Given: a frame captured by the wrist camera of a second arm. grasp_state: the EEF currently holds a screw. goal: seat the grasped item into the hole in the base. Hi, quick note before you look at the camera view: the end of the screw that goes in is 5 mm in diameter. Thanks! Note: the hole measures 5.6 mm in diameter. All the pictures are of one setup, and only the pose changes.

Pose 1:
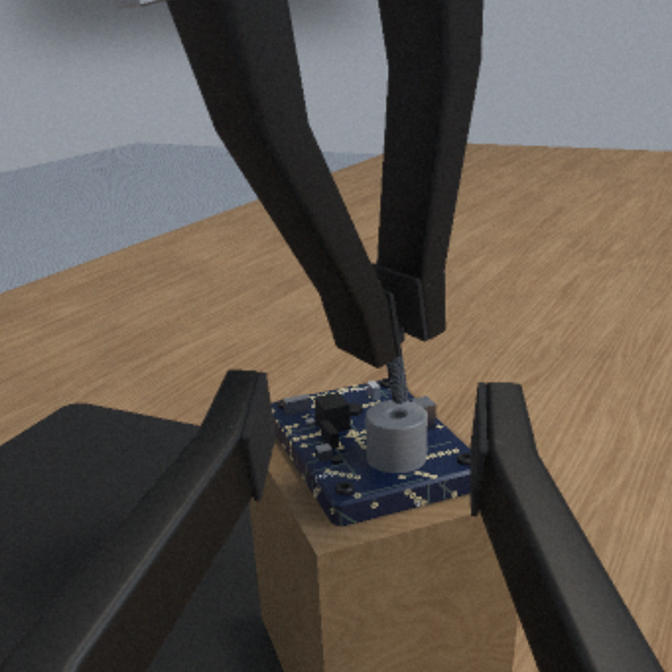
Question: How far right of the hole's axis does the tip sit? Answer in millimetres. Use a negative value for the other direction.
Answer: +1.2

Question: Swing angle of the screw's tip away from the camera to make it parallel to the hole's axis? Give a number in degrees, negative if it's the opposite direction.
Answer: -7

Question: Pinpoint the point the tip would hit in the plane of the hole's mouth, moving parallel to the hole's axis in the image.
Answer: (400, 412)

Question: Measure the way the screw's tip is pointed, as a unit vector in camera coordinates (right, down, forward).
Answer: [0.18, 0.81, 0.55]

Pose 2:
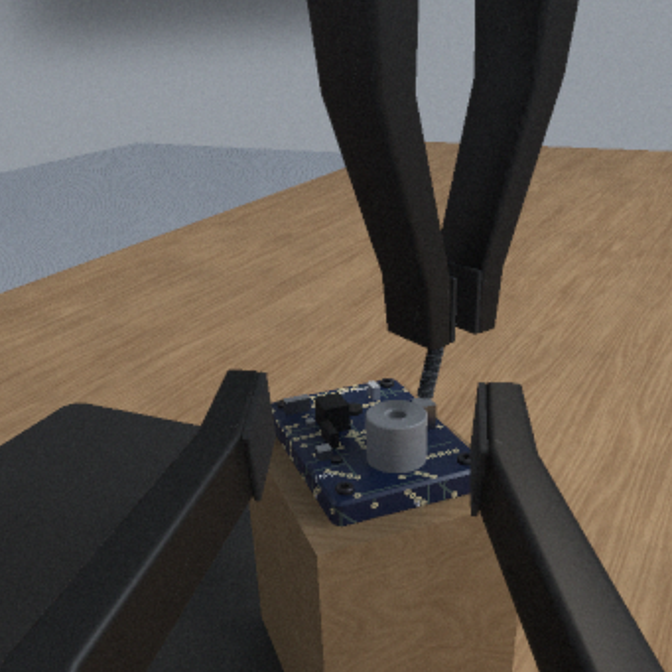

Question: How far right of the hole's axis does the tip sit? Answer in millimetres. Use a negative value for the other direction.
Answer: +8.1

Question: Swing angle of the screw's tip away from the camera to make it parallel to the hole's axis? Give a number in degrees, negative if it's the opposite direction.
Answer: +10

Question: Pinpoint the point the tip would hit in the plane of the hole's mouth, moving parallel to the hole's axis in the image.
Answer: (424, 407)

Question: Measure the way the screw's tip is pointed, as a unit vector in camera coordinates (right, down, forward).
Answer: [-0.18, 0.93, 0.33]

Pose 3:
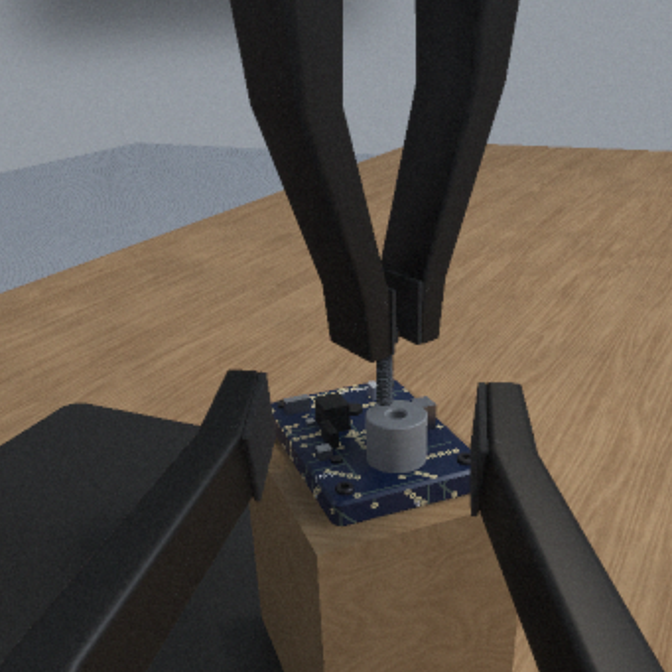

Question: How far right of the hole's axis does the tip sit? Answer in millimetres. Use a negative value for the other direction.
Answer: -3.3

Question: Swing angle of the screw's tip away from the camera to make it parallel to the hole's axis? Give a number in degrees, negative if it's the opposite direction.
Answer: -2

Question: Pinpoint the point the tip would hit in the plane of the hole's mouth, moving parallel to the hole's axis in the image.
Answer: (385, 408)

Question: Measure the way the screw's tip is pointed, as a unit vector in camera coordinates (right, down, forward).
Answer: [0.04, 0.87, 0.49]

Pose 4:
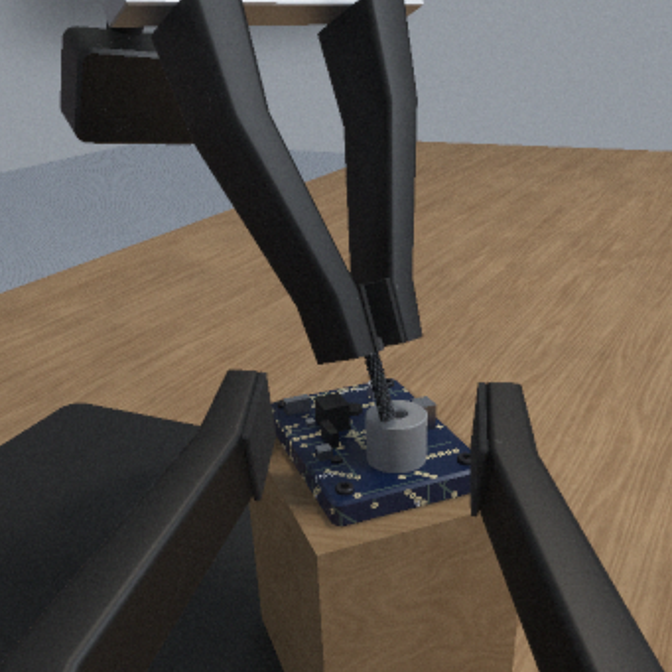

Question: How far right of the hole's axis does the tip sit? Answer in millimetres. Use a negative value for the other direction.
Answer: -2.2

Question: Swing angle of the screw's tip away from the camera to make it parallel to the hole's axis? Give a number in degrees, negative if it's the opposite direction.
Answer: +19

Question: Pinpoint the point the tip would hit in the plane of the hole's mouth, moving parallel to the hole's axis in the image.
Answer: (388, 423)

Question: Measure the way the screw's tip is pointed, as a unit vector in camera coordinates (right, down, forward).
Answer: [0.26, 0.96, 0.13]

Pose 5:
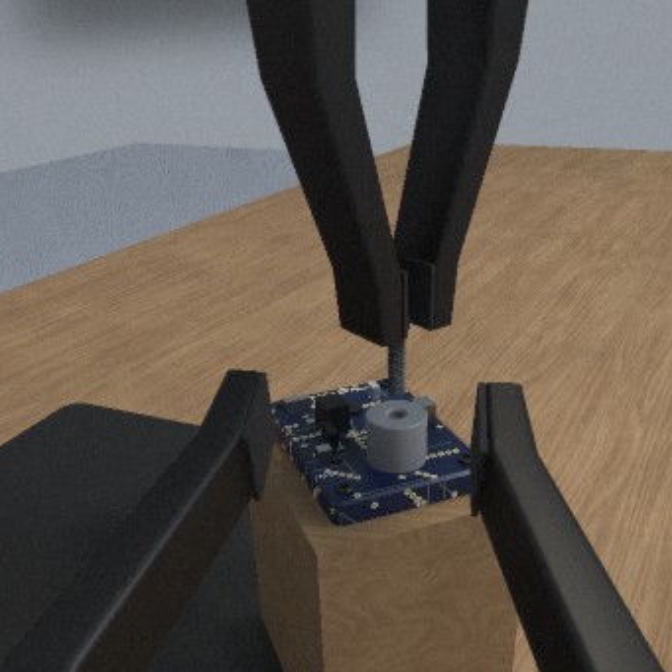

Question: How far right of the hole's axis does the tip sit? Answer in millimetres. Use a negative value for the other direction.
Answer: 0.0

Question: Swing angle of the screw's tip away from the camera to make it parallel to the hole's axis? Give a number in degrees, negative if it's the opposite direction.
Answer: 0

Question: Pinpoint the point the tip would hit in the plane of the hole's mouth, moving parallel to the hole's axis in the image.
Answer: (396, 413)

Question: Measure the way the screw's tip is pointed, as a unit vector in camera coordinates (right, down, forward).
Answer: [0.04, 0.89, 0.46]

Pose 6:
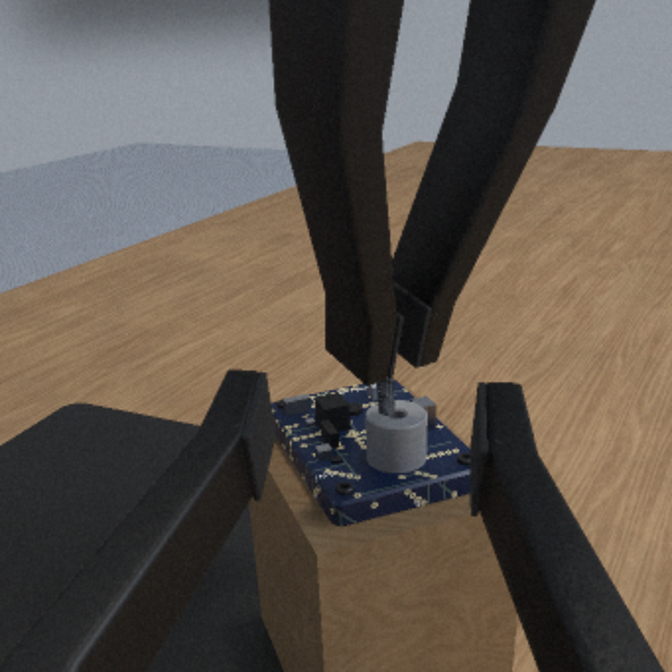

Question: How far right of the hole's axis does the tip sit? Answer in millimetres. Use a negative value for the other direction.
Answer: -2.8

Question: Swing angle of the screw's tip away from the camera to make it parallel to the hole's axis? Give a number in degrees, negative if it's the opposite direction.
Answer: -15

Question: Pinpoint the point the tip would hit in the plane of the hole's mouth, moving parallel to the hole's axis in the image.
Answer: (386, 420)

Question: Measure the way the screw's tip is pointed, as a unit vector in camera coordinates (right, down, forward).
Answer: [0.11, 0.73, 0.68]

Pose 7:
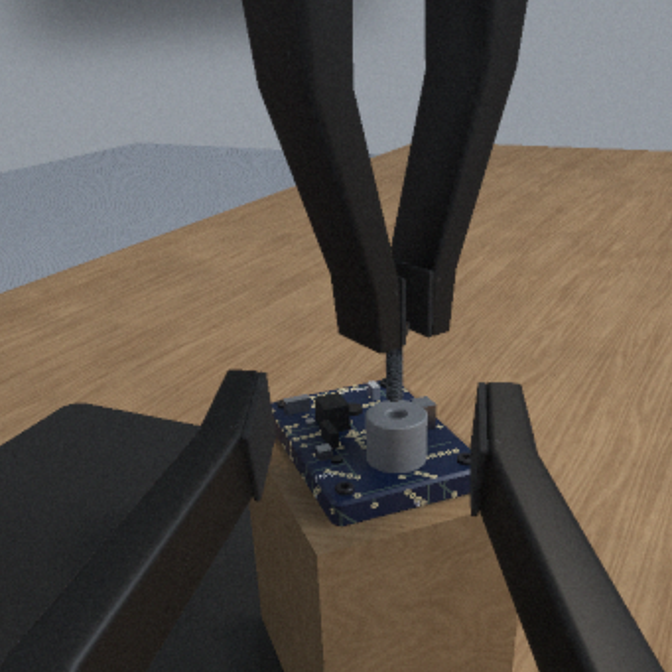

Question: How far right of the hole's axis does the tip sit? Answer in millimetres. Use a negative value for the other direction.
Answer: -0.5

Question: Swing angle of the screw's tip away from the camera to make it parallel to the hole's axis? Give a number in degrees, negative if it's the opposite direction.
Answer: 0

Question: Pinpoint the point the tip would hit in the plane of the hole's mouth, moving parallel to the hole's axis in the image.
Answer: (394, 415)

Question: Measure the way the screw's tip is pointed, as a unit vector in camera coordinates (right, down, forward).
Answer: [0.04, 0.89, 0.46]

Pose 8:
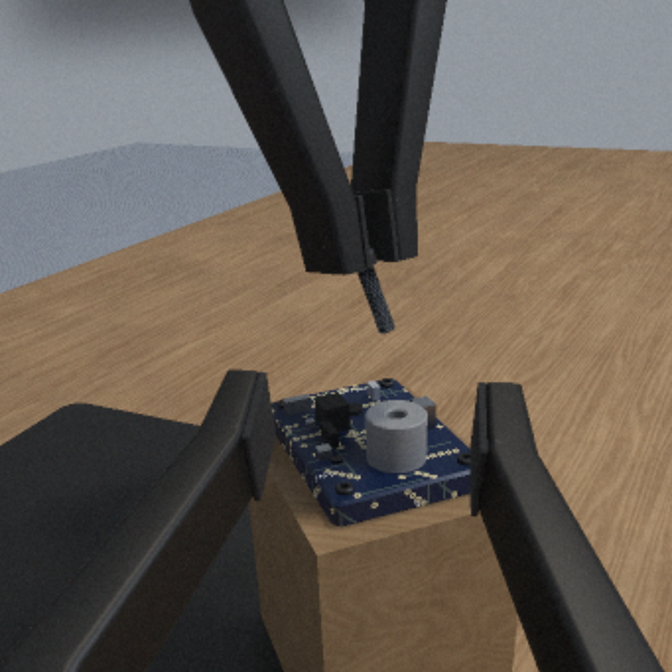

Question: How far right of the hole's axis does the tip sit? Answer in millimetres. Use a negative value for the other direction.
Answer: -2.5

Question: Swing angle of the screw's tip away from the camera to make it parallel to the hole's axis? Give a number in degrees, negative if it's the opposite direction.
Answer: -3

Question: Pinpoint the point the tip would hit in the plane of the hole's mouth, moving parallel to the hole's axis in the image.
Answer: (387, 408)

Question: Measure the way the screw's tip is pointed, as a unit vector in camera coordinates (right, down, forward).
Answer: [0.35, 0.82, 0.45]
